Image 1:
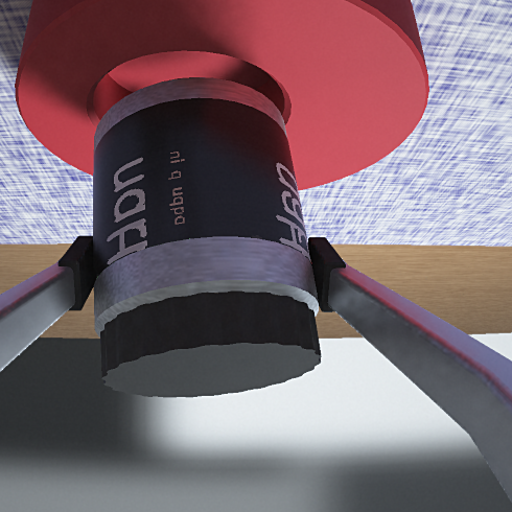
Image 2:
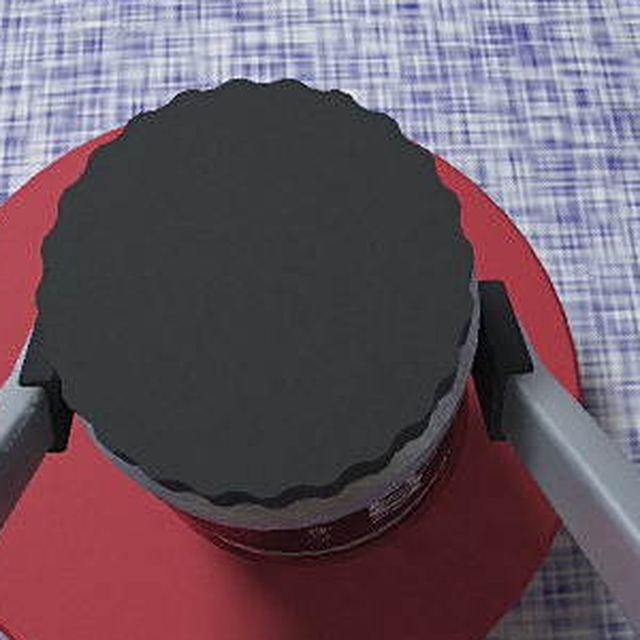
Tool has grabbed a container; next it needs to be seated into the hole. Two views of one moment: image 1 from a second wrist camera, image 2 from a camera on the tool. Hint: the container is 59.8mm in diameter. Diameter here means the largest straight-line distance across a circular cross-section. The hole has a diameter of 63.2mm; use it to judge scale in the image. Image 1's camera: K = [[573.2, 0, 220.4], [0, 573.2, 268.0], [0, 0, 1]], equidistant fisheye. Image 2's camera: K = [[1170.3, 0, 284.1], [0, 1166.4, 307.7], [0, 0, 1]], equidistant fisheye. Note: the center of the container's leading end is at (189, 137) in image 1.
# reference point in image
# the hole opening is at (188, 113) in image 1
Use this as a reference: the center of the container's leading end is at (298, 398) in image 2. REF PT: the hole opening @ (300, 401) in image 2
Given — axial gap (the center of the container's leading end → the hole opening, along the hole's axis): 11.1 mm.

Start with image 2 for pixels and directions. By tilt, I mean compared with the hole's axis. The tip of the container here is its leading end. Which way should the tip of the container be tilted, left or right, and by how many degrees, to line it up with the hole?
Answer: Left, 5 degrees
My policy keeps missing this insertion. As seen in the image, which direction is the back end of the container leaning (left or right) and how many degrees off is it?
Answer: Left, 5 degrees
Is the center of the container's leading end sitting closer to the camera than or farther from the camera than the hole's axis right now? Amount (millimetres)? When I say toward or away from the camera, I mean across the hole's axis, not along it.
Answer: 3.4 mm closer
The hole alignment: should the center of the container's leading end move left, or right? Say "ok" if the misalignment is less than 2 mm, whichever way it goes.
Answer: ok
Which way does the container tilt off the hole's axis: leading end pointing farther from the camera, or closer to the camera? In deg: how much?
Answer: 8 degrees farther
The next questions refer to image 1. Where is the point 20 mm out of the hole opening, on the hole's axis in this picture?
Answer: (187, 167)
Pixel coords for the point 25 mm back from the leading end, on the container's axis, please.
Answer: (195, 205)
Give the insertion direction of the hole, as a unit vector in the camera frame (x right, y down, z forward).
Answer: [0.00, -0.96, 0.28]
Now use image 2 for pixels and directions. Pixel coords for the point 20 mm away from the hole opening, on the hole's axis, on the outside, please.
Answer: (301, 364)
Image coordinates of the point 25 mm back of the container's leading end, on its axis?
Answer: (286, 367)
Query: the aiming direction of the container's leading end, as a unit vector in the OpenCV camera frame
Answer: [0.09, 0.28, 0.95]
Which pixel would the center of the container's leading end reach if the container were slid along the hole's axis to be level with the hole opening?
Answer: (298, 417)
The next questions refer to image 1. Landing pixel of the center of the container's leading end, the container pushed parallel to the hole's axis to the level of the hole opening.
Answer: (190, 107)
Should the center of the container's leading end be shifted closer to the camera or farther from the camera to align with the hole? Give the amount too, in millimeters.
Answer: 3.4 mm farther
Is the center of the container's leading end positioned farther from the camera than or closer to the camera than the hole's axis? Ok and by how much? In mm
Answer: 3.4 mm closer
